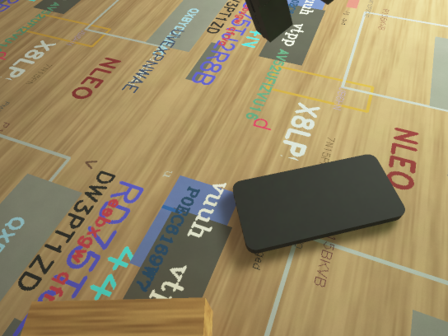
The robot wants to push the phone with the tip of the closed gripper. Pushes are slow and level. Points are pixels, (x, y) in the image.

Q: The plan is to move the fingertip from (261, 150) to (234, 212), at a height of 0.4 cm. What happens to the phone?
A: It slides, and turns counterclockwise by about 20° (seen from above).

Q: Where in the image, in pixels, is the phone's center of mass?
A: (315, 200)

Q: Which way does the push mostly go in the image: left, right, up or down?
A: down
